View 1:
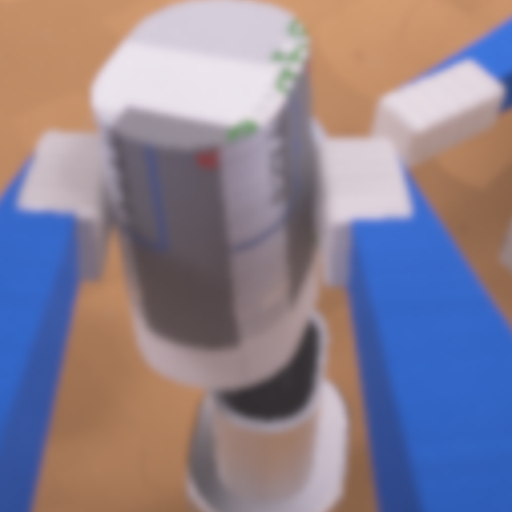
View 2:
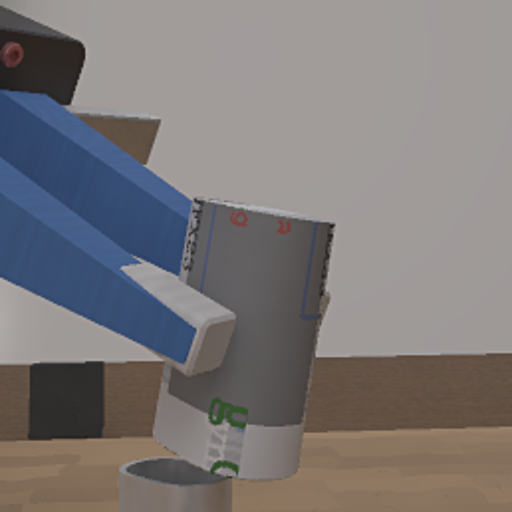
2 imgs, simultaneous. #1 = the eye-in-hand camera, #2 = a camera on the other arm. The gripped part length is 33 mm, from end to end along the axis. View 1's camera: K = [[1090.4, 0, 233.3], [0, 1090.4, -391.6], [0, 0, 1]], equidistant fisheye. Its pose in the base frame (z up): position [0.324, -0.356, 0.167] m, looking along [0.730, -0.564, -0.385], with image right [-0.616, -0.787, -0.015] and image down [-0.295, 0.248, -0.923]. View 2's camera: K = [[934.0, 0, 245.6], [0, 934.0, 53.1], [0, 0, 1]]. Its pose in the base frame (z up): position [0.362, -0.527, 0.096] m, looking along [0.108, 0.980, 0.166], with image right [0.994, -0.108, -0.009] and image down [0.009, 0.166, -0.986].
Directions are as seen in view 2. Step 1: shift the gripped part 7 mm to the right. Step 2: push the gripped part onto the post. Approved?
Not yet. That move goes the wrong way. Swing the gripped part's top 10° to the left and 3° further from the camera, pivoting on its lower end. Roll it 11° anticlockwise, as seen from its top. Shift the gripped part 7 mm to the left. Then slide it straight on.
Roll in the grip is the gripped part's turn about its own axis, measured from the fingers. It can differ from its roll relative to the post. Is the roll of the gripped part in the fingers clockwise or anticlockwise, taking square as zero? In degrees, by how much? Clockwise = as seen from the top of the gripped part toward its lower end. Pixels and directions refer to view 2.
clockwise, 20°
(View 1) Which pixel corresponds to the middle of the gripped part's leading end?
(229, 310)
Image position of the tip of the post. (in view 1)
(270, 361)
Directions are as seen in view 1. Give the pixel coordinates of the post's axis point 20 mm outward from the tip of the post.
(272, 262)
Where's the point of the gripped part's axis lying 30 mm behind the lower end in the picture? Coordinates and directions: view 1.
(206, 95)
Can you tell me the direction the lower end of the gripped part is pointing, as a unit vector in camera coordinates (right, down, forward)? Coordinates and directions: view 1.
[0.07, 0.97, 0.22]
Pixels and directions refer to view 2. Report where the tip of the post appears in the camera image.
(175, 471)
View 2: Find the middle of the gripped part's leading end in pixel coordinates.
(223, 452)
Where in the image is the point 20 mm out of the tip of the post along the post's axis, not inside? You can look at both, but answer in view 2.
(175, 319)
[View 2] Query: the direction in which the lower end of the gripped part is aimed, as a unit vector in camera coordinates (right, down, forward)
[-0.16, 0.98, -0.12]
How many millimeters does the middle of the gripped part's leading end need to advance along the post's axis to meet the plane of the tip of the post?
2 mm
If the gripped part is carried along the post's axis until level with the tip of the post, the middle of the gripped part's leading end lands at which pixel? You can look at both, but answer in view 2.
(224, 469)
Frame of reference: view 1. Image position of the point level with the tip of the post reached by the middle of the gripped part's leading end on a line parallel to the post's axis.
(230, 320)
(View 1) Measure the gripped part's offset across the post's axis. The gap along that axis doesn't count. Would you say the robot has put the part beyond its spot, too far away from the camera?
Yes
